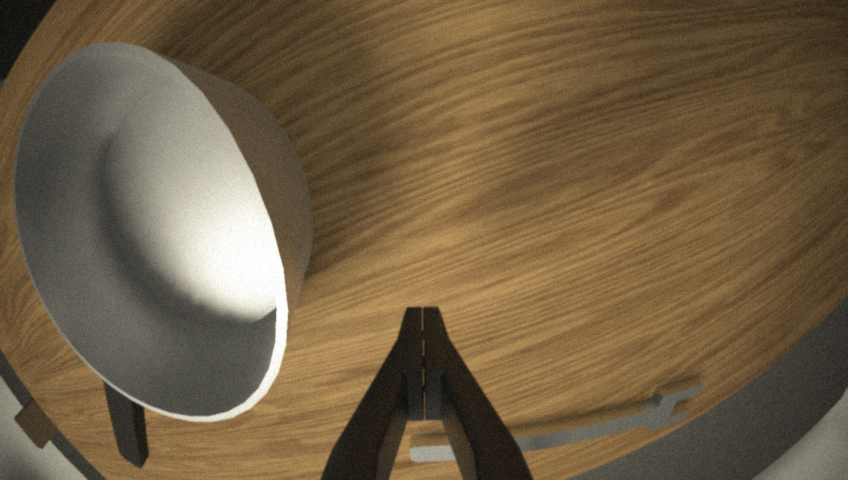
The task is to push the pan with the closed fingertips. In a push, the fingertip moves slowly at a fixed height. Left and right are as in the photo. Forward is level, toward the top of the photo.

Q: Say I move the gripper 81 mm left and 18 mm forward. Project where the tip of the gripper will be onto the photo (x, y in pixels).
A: (211, 283)

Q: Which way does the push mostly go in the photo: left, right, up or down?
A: left

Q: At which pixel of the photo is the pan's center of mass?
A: (161, 238)

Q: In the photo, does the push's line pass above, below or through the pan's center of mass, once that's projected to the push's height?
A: Through it

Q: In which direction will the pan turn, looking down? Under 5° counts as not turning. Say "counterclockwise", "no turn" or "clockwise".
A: no turn

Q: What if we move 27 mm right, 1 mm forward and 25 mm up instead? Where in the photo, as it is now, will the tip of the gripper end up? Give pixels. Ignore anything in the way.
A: (511, 370)

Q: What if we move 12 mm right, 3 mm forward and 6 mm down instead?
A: (453, 315)
